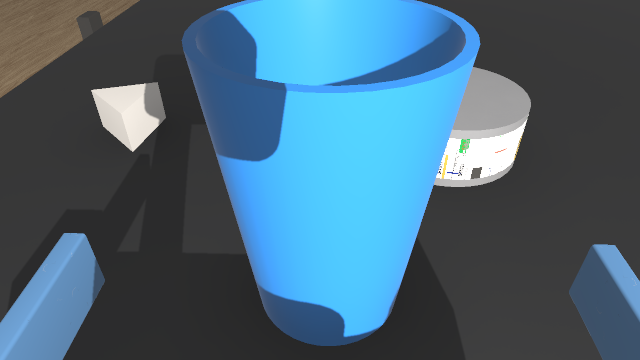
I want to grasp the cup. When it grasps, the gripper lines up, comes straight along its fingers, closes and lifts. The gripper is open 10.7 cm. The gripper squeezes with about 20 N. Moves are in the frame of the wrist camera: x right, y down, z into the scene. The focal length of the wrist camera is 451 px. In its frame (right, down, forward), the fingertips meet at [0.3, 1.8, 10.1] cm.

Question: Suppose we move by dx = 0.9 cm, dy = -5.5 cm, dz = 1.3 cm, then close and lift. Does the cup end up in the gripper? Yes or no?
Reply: Yes

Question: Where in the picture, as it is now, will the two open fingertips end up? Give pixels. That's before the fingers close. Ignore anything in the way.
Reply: [158, 33] and [585, 36]

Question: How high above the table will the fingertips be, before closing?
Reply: 11.0 cm

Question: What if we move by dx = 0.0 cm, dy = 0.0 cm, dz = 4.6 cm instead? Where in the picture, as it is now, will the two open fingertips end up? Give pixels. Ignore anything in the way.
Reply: [166, 232] and [495, 239]

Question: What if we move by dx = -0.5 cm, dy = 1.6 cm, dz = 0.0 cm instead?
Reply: [74, 328] and [553, 341]

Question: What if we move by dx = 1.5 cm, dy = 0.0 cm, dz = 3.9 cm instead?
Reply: [204, 235] and [553, 242]

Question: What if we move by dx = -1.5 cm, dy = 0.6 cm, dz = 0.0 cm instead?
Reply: [30, 281] and [508, 293]

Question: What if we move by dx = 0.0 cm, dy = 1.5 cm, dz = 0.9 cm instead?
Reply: [116, 308] and [555, 320]

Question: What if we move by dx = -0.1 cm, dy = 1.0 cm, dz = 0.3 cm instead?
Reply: [98, 297] and [565, 309]
